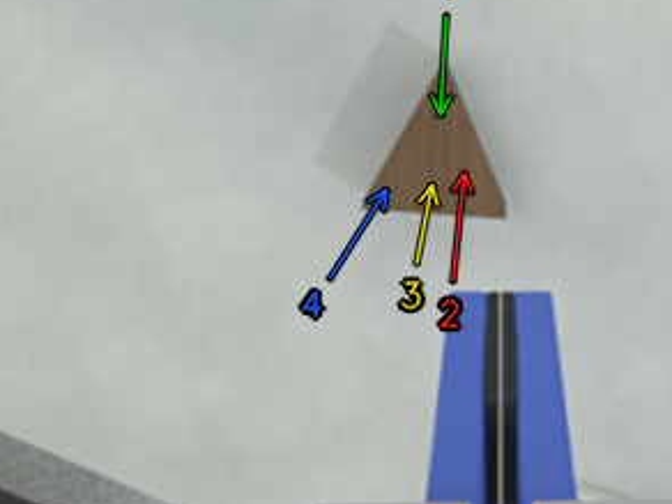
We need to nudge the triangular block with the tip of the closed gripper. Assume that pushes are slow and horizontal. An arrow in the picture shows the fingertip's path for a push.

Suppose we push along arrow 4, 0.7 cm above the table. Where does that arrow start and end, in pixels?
From (329, 278) to (385, 190)

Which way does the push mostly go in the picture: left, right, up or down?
up

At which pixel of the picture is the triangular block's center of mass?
(437, 159)

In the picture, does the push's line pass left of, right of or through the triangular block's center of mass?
Left of it

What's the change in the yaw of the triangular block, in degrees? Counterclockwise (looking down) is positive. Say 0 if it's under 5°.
-23
